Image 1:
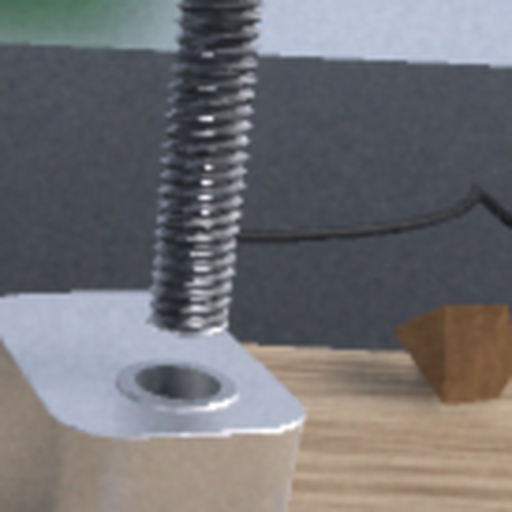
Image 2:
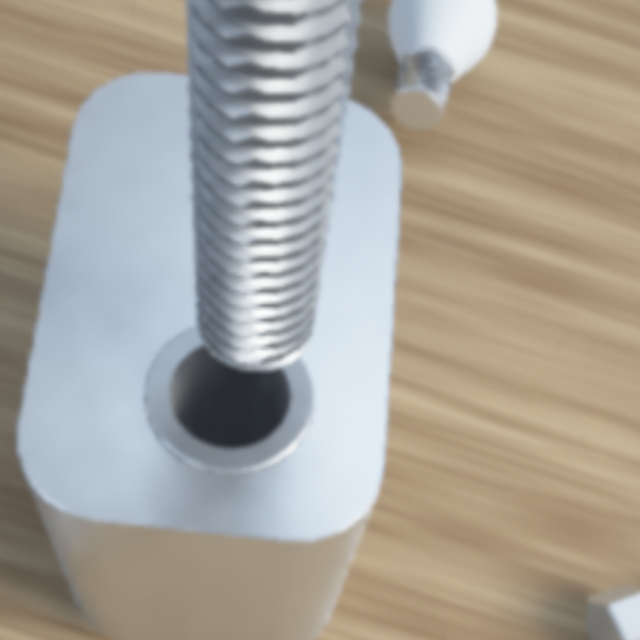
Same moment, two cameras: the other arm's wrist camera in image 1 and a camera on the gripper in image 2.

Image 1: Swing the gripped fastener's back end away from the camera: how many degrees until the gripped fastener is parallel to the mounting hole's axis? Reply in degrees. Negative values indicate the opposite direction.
-3

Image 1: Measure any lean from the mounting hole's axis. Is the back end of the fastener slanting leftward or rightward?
It slants leftward.

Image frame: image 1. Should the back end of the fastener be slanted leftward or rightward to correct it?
It should be slanted rightward.

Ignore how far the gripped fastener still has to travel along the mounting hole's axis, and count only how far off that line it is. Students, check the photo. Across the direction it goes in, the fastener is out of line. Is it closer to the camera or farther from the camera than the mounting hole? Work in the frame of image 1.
Farther

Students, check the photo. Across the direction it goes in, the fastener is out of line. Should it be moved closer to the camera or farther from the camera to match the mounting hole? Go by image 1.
Closer

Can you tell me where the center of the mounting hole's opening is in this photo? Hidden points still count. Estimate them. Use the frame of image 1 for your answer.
[177, 382]

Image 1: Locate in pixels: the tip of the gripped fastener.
[187, 325]

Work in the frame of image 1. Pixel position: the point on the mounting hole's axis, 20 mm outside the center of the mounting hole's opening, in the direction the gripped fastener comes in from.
[192, 284]

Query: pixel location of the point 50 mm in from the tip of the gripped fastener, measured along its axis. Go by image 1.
[215, 59]

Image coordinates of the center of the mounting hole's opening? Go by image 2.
[230, 393]

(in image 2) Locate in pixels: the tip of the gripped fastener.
[255, 323]

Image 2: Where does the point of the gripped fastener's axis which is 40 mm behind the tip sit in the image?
[269, 68]

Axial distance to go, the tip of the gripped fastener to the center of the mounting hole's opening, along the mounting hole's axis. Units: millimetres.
10 mm

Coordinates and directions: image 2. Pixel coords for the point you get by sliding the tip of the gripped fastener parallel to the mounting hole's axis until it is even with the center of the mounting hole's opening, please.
[252, 361]

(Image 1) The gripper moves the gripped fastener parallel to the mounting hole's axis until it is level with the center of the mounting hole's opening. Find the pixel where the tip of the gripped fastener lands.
[180, 370]

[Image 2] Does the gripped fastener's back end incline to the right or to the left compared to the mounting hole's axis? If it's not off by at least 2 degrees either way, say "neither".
neither

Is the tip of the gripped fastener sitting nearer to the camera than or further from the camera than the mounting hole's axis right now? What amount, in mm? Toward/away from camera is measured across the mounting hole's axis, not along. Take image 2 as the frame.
further, 5 mm

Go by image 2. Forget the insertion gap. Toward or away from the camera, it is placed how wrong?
Too far away from the camera
